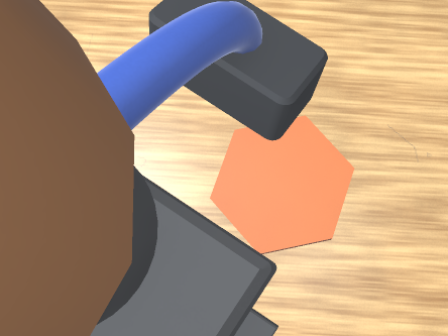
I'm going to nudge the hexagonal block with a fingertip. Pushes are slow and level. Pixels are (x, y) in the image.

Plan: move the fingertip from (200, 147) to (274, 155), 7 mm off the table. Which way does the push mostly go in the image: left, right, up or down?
right

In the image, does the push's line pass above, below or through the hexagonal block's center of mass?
Above it

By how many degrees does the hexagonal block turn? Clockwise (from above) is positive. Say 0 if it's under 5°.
25
